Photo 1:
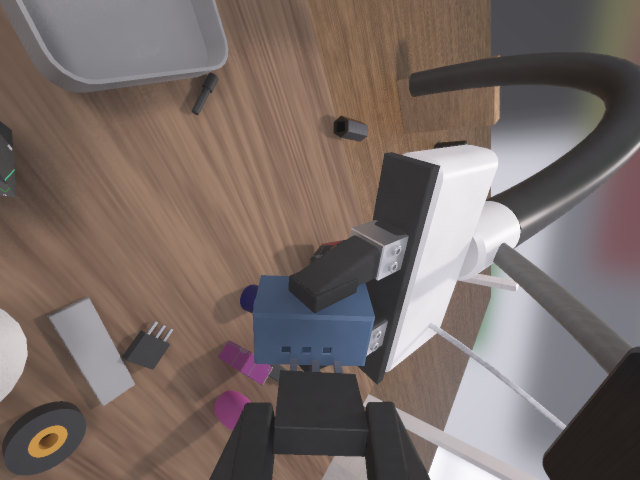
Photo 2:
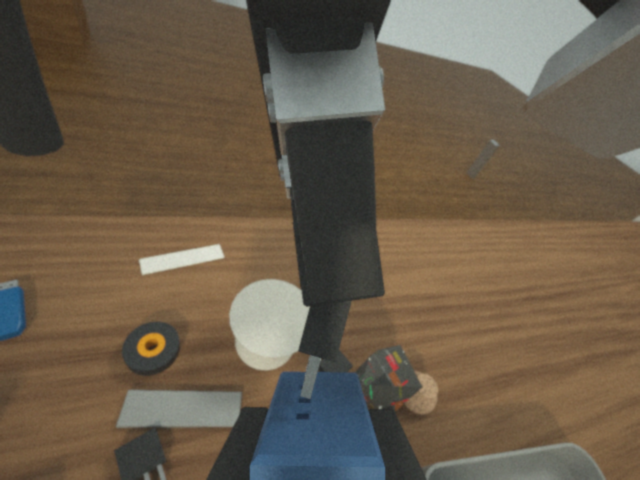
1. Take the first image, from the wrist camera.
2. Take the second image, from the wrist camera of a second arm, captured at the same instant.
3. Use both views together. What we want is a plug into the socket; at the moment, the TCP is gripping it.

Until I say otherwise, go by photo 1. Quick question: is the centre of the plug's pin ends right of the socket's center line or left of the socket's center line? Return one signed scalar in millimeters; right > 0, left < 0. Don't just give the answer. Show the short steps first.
Leading end at (315, 362), socket at (306, 350)
Gap along the axis ≈ 6.3 mm
Pushed straight in, it lands at (314, 348)
Its miss has a component of 8.5 px right
Scale that way ≈ 2.59 px/mm
Offset = 8.5 / 2.59 = 3.3 mm
=> 3.3
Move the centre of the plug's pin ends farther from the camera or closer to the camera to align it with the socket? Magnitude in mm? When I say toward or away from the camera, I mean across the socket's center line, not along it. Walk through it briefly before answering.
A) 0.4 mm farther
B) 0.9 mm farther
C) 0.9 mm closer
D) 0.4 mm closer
Photo 1: leading end at (315, 362), socket at (306, 350)
Photo 2: leading end at (308, 381), socket at (304, 399)
Let g be the gap along the axis, d the offset away from photo 1's camera, and s the offset to the right in photo 1
s ≈ 3.3 mm
In photo 1 it looks 4.1 mm out along the axis: 0.75 g + 0.66 d - 0.01 s = 4.1
In photo 2 it looks 1.0 mm across the axis (right is positive): -1.0 d + 0.03 s = 1.0
Solving: g = 6.3 mm, d = -0.9 mm
=> B
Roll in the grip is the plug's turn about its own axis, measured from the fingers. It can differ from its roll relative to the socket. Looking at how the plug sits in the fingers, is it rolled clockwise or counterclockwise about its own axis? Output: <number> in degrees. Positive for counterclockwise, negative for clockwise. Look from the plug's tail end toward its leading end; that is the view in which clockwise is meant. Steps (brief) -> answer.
Across its leading end, its midline runs from (290, 361) to (340, 363)
Square in the fingers, that would run from (290, 363) to (340, 361)
So it's rolled about 6° clockwise
=> -6
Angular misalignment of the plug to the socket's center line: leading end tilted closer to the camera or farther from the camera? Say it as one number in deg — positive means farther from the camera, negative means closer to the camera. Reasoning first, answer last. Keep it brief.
If it were straight, the plug would be seen about 50° from end-on
It's seen about 36° from end-on
Its tail end leans 50 - 36 = 14° closer to the camera, so its leading end points farther from the camera
=> 14
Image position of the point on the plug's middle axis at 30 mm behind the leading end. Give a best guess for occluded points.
(320, 432)
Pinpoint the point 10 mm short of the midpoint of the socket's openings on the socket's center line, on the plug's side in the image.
(306, 372)
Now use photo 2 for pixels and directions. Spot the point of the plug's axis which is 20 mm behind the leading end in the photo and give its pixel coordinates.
(327, 308)
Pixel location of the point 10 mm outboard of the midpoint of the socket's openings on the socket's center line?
(304, 362)
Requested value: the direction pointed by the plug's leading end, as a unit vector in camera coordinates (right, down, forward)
[-0.26, 0.97, -0.03]
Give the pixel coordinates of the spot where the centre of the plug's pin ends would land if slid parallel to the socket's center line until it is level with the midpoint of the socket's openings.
(307, 405)
